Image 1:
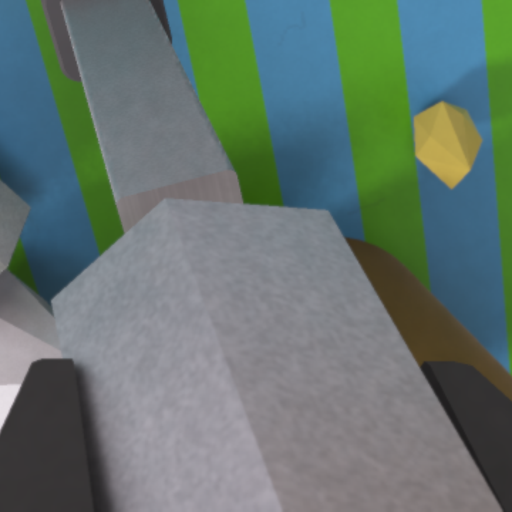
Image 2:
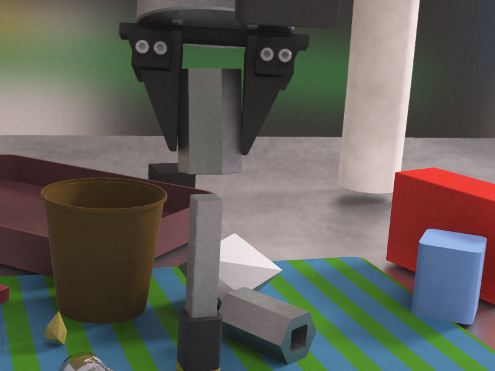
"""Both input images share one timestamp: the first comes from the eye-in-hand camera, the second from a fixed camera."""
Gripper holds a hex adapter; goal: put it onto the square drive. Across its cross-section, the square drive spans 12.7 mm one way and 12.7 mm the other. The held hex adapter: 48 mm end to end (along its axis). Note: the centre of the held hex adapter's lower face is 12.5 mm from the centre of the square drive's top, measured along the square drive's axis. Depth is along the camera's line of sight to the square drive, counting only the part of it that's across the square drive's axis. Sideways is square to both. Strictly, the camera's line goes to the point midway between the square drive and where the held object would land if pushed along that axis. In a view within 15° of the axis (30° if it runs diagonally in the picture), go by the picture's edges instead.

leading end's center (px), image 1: (205, 307)
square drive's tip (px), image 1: (186, 232)
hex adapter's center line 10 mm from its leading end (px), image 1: (236, 392)
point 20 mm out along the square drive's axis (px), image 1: (236, 363)
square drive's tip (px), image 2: (206, 197)
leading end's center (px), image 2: (209, 171)
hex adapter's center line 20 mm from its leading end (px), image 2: (209, 128)
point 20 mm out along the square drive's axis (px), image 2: (208, 155)
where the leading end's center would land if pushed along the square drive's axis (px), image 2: (208, 197)
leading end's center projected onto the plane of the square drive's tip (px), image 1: (177, 231)

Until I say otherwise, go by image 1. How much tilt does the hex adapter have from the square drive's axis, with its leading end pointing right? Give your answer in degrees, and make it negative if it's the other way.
0

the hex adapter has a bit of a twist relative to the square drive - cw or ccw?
ccw

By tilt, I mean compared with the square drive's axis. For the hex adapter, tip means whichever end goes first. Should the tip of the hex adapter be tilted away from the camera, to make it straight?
Yes

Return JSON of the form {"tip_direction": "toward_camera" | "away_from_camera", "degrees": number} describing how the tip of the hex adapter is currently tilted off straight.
{"tip_direction": "toward_camera", "degrees": 8}

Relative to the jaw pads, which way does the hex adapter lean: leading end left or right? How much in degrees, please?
left, 4 degrees

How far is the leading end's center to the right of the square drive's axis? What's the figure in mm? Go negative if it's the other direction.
-0.9

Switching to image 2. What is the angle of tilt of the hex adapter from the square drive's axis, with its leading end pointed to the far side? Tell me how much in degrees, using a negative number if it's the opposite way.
-7
